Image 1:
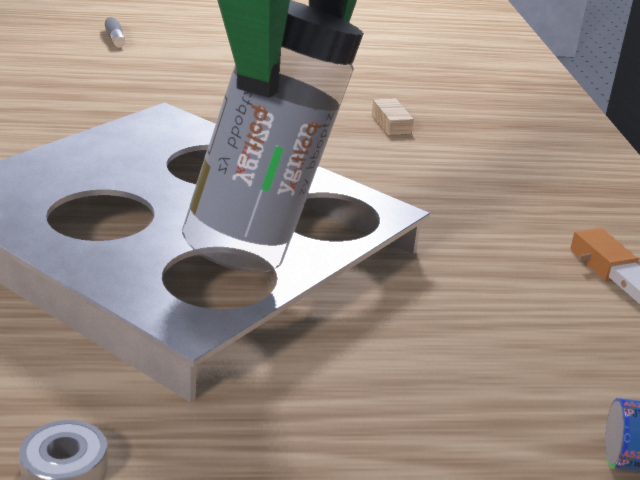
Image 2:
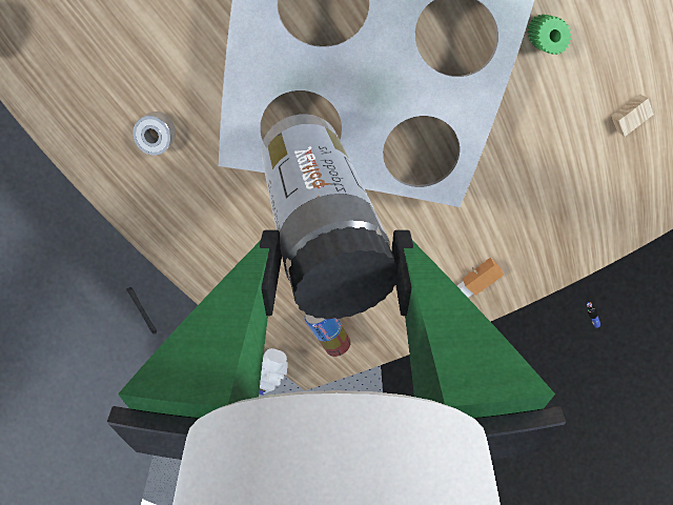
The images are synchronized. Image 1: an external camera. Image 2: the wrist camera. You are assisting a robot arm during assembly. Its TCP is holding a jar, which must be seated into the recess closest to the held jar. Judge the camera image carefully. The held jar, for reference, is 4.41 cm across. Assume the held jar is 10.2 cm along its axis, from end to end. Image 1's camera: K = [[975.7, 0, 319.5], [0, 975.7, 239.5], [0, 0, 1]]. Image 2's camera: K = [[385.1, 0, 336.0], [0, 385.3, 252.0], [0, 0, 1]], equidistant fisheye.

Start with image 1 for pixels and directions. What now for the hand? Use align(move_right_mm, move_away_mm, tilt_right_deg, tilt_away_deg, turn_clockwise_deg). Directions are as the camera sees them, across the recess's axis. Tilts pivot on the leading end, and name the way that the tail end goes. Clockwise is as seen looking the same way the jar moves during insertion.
align(-4.5, 2.2, -16, -8, 0)
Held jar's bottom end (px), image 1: [231, 248]
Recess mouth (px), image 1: [220, 276]
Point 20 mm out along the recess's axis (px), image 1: [221, 235]
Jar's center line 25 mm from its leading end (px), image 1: [250, 195]
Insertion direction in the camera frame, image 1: [-0.07, 0.86, 0.50]
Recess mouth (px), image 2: [300, 129]
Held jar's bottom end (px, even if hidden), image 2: [299, 146]
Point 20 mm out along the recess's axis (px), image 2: [297, 142]
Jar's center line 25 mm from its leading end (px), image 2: [307, 171]
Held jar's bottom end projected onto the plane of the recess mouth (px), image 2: [301, 137]
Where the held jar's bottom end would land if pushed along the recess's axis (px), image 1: [230, 279]
